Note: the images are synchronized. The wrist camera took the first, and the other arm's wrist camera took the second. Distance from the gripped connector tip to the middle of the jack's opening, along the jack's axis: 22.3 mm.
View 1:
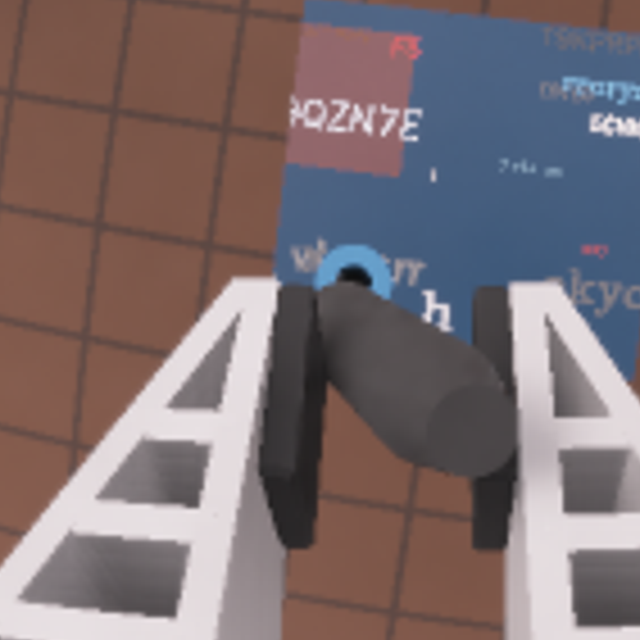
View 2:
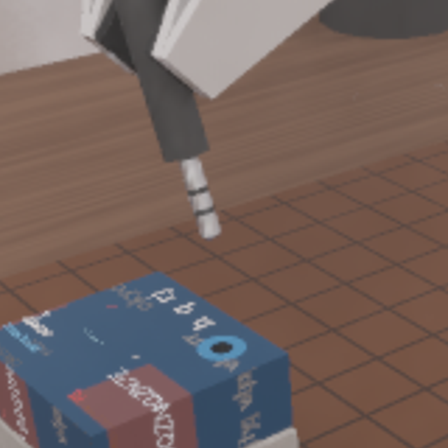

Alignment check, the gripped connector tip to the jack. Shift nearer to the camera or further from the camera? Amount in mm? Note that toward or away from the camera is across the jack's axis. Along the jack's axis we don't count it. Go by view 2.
1.3 mm further
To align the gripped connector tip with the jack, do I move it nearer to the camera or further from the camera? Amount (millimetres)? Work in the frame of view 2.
1.3 mm further
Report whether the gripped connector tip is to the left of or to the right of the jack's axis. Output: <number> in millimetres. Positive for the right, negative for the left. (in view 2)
+0.2
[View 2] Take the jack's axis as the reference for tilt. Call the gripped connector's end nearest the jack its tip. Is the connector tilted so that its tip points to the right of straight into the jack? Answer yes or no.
yes
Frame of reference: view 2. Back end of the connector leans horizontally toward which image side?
Left
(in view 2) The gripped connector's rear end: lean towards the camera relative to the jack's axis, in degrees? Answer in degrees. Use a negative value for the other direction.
-13
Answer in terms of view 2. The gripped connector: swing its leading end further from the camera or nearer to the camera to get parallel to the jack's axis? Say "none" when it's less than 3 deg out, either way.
Further
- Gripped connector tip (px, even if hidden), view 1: (316, 305)
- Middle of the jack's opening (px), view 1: (353, 282)
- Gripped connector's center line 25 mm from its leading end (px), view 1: (370, 350)
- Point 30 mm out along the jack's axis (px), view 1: (316, 325)
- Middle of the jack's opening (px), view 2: (221, 348)
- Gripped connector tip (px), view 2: (212, 237)
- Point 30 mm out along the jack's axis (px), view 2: (206, 191)
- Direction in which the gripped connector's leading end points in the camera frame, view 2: [0.23, 0.88, 0.42]
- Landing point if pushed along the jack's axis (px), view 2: (223, 351)
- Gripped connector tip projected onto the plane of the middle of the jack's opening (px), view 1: (343, 276)
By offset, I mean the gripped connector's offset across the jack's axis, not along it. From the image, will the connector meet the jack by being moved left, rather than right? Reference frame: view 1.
No
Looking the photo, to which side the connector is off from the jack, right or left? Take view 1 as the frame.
Left
